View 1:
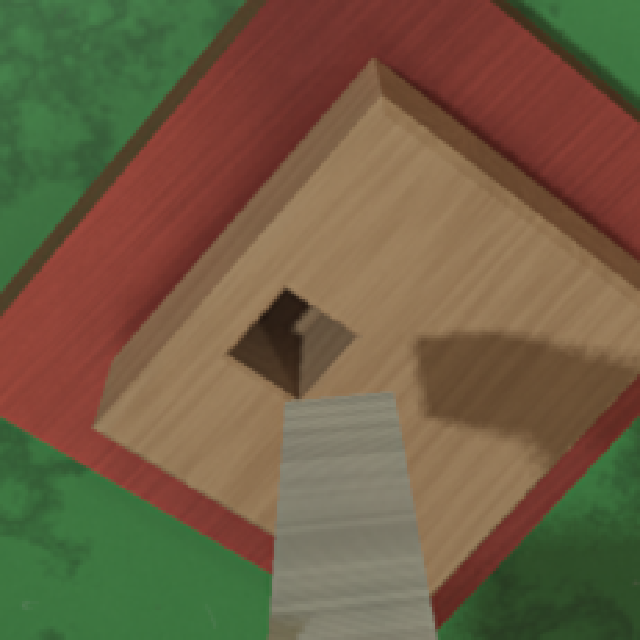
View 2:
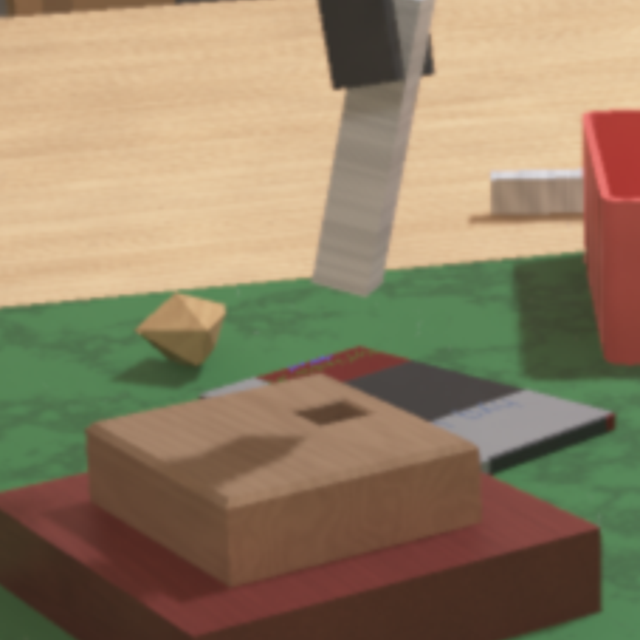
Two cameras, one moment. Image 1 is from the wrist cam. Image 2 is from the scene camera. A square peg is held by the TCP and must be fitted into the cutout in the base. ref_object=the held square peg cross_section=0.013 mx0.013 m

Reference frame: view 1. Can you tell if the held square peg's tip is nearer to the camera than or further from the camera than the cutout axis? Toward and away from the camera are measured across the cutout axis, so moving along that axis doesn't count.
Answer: Nearer
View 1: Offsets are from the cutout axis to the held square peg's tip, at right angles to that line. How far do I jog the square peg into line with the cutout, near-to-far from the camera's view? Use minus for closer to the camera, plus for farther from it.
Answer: +7.3 mm
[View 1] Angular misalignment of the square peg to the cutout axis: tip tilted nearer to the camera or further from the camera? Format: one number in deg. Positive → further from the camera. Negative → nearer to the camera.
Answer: 12.8
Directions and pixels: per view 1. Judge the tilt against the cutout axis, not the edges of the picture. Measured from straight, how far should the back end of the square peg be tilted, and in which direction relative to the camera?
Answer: 12.8°, away from the camera
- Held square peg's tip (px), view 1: (342,449)
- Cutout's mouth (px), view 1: (292,347)
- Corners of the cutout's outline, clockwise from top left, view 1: (285,290), (357,338), (299,403), (227,357)
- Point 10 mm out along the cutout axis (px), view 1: (292,388)
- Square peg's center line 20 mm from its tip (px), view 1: (346,542)
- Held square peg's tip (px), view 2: (347,282)
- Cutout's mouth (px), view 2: (331,411)
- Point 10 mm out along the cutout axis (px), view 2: (329,370)
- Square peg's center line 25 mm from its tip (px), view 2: (366,176)
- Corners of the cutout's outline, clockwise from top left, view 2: (290,410), (342,398), (372,413), (321,424)
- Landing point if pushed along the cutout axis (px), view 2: (353,421)
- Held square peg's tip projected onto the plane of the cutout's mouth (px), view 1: (333,302)
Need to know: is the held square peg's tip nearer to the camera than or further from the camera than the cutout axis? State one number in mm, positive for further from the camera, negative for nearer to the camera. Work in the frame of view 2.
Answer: -8.3
